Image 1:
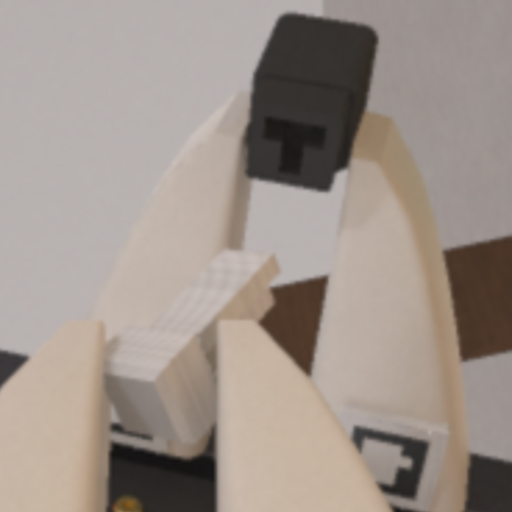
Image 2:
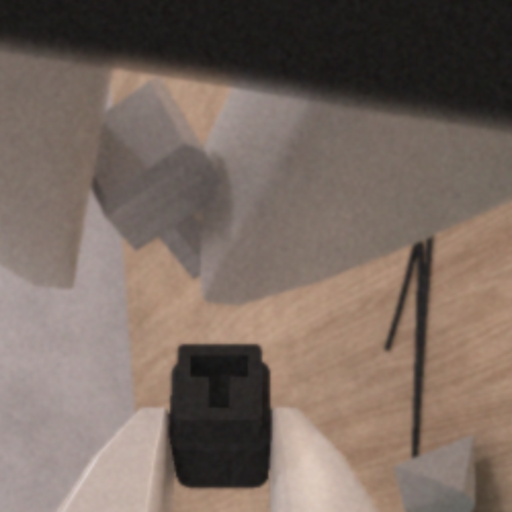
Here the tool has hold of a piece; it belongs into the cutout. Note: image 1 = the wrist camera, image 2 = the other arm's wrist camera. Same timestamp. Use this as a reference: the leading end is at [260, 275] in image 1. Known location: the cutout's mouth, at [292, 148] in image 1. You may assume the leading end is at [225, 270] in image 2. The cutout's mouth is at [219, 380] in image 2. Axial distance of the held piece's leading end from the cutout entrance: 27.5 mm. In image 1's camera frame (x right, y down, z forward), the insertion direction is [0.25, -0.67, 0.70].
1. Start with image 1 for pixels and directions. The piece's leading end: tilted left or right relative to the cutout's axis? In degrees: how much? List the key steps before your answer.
Leading end at [260, 275]
20 mm back along its center line: [164, 378]
If it were straight, that would be at [221, 387]
The difference has a component of 56.9 px left
At about 9.08 px/mm, that's 56.9 / 9.08 = 6.3 mm
Its tail end leans asin(6.3 / 20) = 18° that way, so its leading end points right
=> 18° right
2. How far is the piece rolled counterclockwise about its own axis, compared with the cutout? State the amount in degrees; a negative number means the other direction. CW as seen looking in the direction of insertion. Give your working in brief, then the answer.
Across its leading end, its midline runs from [250, 249] to [269, 300]
Matched to the cutout, that would run from [261, 252] to [258, 297]
So it's rolled about 25° counterclockwise
=> 25
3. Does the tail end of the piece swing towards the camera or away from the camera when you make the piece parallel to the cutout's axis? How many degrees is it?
9° towards
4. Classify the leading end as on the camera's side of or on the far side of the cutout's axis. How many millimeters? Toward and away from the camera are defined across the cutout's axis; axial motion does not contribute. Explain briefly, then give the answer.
Image 1: leading end at [260, 275], cutout at [292, 148]
Image 2: leading end at [225, 270], cutout at [219, 380]
Let g be the gap along the axis, d the offset away from image 1's camera, and s the offset to the right in image 1
s ≈ 1.4 mm
In image 1 it looks 15.4 mm out along the axis: 0.56 g + 0.83 d - 0.01 s = 15.4
In image 2 it looks 12.6 mm out along the axis: 0.47 g - 0.86 d - 0.2 s = 12.6
Solving: g = 27.5 mm, d = 0.0 mm
=> 0.0 mm
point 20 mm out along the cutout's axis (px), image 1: [261, 234]
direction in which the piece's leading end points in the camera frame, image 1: [0.56, -0.62, 0.55]
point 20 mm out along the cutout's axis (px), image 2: [215, 304]
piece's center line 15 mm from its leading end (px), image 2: [172, 199]
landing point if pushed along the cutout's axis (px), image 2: [229, 382]
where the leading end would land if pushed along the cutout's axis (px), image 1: [302, 151]
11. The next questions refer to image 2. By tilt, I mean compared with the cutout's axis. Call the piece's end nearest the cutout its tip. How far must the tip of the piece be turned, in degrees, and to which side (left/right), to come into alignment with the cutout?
20 degrees, left
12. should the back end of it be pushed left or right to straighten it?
right
